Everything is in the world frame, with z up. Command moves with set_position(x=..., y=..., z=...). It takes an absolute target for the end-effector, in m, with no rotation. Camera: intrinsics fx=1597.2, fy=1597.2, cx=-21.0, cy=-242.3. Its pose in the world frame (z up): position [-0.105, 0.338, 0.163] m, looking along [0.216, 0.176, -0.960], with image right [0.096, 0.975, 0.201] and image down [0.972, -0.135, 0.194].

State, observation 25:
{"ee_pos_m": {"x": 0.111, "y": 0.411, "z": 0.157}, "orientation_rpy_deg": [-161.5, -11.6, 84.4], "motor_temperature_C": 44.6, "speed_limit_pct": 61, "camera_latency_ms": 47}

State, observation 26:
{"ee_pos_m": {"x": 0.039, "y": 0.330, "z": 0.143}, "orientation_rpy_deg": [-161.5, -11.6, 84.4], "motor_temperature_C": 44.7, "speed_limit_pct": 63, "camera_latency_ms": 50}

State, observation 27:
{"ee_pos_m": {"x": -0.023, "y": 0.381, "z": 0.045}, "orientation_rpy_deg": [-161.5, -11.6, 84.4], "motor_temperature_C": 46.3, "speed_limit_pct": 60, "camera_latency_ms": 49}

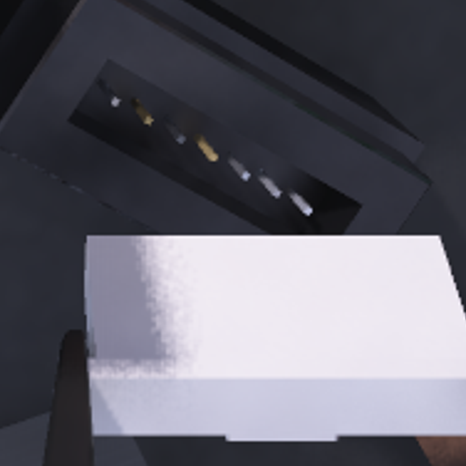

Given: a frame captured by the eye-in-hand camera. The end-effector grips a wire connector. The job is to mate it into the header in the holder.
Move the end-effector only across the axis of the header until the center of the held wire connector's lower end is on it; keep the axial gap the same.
set_position(x=-0.026, y=0.382, z=0.045)
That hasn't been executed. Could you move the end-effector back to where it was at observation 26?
set_position(x=0.039, y=0.330, z=0.143)
